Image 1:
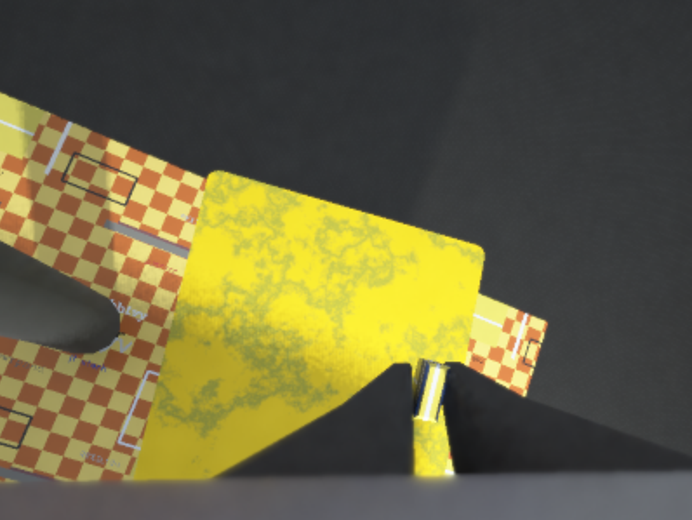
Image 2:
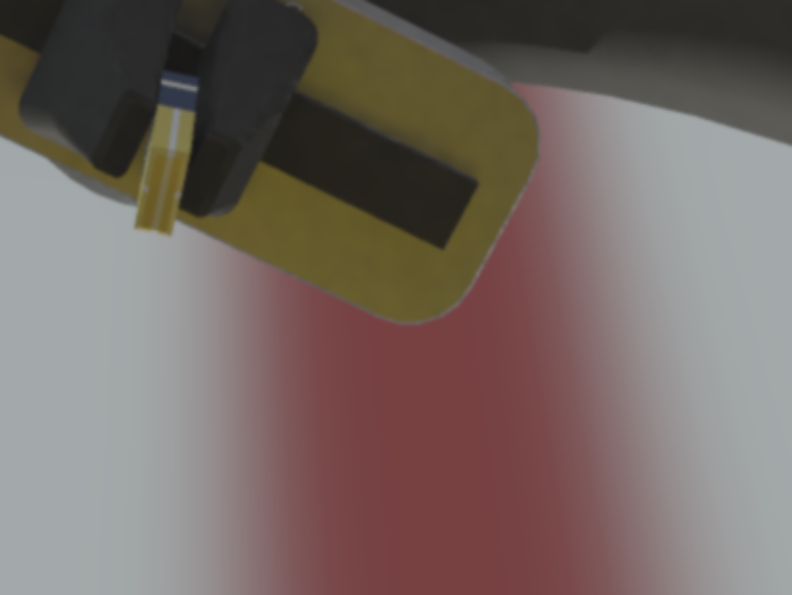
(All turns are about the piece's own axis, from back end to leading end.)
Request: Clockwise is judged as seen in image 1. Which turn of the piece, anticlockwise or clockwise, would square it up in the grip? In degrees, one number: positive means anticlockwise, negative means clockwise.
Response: 14
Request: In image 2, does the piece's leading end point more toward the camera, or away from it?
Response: toward
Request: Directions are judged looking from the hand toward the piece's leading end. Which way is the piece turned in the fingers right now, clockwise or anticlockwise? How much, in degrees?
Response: 14° clockwise
